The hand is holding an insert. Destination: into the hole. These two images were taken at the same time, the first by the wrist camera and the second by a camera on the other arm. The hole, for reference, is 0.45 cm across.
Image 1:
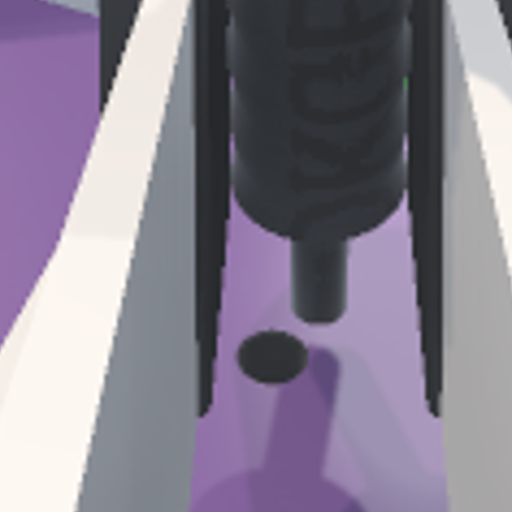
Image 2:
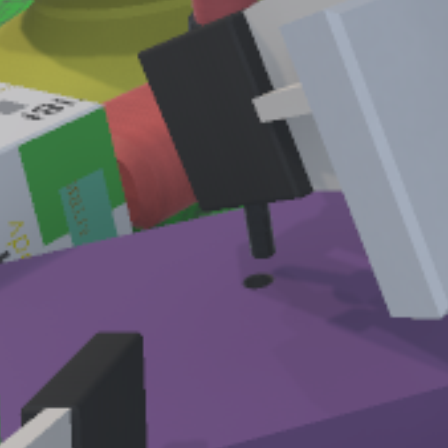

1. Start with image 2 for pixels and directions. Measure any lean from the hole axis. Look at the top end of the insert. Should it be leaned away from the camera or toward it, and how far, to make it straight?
Away from the camera, 5 degrees
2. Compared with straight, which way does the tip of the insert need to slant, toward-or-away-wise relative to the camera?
Toward the camera
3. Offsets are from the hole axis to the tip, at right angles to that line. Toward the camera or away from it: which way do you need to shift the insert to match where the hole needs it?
Toward
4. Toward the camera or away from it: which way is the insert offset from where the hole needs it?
Away
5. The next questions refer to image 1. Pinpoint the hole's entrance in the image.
[272, 357]
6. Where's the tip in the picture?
[319, 304]
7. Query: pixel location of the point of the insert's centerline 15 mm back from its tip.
[319, 155]
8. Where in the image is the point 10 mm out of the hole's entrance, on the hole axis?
[275, 251]
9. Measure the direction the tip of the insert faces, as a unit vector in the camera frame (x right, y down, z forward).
[0.00, 0.81, 0.59]
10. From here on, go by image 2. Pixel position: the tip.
[263, 252]
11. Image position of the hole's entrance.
[258, 280]
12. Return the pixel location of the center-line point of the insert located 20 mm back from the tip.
[246, 139]
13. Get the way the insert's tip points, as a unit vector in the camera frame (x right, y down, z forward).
[0.06, 0.85, 0.53]
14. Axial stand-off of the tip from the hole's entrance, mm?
2.9 mm
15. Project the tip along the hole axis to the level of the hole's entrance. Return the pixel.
[266, 268]
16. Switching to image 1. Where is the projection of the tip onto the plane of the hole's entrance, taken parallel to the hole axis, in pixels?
[317, 333]
